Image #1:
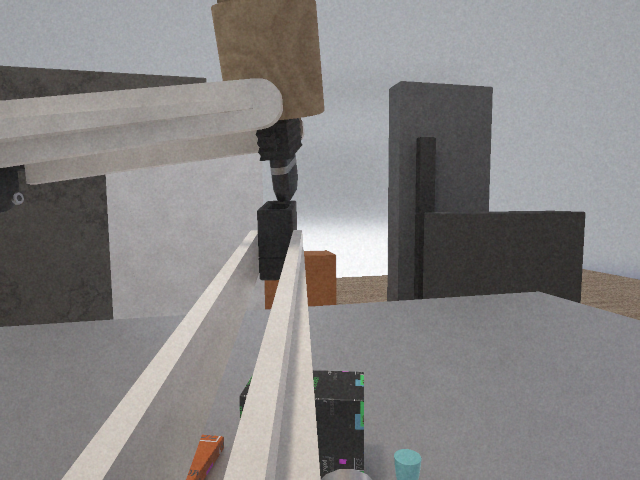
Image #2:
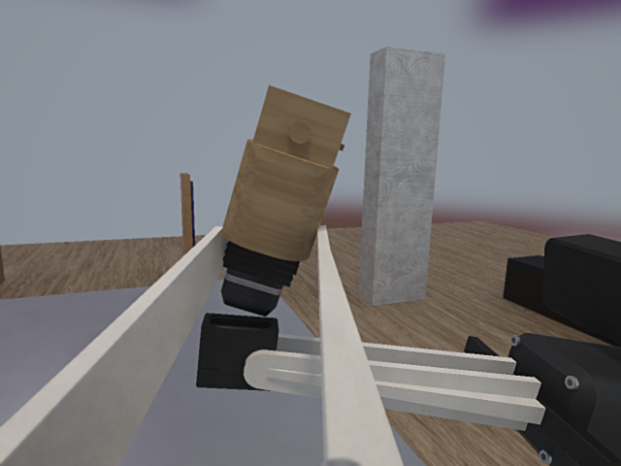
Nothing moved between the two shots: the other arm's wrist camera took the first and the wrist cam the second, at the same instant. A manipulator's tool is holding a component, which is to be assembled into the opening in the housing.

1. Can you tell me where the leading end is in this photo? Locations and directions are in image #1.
(287, 194)

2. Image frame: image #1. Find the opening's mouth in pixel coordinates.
(278, 204)

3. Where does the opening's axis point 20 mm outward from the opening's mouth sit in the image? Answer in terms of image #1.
(276, 147)

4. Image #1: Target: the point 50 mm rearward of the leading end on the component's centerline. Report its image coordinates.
(269, 38)

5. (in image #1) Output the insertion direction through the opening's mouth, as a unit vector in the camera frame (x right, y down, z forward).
[0.01, 0.98, 0.20]

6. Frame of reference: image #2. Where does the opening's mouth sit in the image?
(241, 321)

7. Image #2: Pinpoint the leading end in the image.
(245, 308)

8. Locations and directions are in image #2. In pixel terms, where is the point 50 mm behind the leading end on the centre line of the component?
(286, 179)

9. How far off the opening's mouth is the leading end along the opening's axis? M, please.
0.004 m

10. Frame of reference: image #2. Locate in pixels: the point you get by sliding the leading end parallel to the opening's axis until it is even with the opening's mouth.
(244, 317)

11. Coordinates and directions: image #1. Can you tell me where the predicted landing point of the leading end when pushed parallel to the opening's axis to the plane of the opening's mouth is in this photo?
(287, 205)

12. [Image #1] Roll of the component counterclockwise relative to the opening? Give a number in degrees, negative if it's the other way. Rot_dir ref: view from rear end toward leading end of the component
-7

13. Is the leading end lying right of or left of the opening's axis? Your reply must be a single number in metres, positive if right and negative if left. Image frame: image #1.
0.003

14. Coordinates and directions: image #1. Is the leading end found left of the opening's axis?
No

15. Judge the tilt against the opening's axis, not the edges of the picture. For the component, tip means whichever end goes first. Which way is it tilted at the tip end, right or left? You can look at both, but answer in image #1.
right

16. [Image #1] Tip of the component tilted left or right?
Right

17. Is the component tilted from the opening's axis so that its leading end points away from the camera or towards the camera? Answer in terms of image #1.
Away

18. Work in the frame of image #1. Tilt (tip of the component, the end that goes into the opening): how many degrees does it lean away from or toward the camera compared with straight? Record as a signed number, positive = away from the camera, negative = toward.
10°

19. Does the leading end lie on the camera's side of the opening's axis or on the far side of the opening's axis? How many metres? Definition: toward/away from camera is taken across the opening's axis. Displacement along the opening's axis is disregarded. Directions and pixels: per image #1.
Camera's side, 0.001 m

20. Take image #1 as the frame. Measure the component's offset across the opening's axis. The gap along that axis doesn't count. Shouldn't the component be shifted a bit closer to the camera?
No
